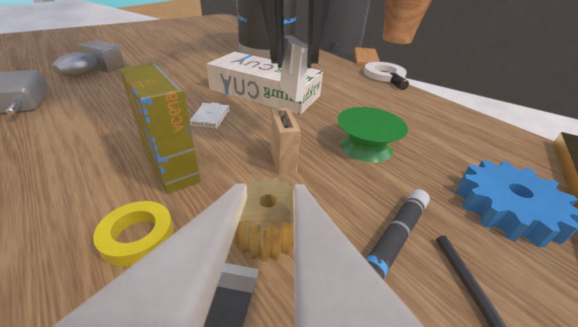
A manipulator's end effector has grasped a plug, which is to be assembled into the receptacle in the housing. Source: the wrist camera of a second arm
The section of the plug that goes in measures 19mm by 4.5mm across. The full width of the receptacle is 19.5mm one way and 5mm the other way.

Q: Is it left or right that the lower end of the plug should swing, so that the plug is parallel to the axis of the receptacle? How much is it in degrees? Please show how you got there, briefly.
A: Lower end at [290, 94]
20 mm back along its center line: [294, 56]
If it were straight, that would be at [293, 56]
The difference has a component of 1.8 px right
At about 2.02 px/mm, that's 1.8 / 2.02 = 0.9 mm
Its top leans asin(0.9 / 20) = 3° that way, so its lower end points left
So: right, 3 degrees
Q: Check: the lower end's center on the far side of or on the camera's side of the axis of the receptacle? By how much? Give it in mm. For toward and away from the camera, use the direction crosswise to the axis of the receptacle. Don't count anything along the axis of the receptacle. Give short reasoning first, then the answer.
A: Lower end at [290, 94], receptacle at [285, 118]
Gap along the axis ≈ 11.3 mm
Pushed straight in, it lands at [289, 113]
Its miss has a component of 5.8 px away from the camera
Scale that way ≈ 0.87 px/mm
Offset = 5.8 / 0.87 = 6.7 mm
So: far side, 6.7 mm
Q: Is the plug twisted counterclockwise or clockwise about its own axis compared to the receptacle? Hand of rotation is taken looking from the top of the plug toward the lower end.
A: counterclockwise
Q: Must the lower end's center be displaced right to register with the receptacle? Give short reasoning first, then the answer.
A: Lower end at [290, 94], receptacle at [285, 118]
Gap along the axis ≈ 11.3 mm
Pushed straight in, it lands at [289, 113]
Its miss has a component of 4.5 px right
Scale that way ≈ 1.81 px/mm
Offset = 4.5 / 1.81 = 2.5 mm
So: no
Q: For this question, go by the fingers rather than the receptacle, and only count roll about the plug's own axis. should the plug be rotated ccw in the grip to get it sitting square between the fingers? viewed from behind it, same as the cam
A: no
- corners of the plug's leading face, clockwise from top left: [279, 87], [286, 86], [302, 101], [295, 102]
